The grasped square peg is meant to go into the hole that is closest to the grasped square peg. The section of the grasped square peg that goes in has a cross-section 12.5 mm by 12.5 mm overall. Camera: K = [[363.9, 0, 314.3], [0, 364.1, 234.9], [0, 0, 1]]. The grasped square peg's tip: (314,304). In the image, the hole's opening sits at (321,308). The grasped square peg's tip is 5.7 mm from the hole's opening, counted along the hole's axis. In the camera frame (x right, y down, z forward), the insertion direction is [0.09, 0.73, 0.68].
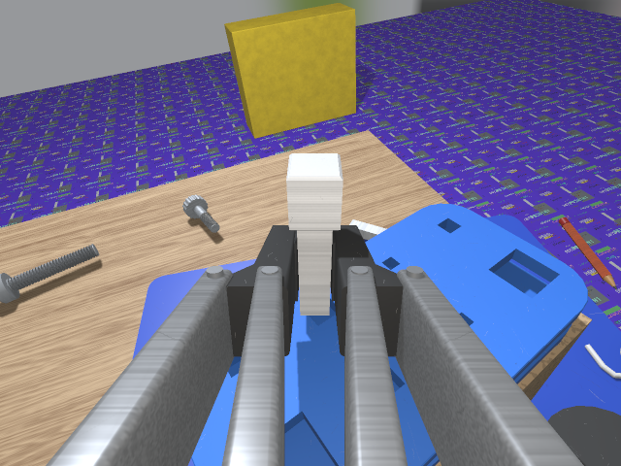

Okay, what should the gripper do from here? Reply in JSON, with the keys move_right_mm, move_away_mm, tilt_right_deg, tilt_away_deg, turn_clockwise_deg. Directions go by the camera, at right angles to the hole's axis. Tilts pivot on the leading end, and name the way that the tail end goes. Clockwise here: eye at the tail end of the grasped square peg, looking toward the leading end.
{"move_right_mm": 2.7, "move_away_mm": 1.6, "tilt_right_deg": -5, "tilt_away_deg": -4, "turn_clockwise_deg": -35}
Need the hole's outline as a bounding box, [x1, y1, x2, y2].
[301, 292, 341, 325]
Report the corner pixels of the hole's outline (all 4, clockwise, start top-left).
(301,306), (324,292), (341,309), (318,325)
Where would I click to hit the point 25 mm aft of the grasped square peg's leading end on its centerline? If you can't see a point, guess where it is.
(314,262)
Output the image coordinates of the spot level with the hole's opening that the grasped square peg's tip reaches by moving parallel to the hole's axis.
(315,311)
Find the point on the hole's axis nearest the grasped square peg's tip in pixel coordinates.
(320,300)
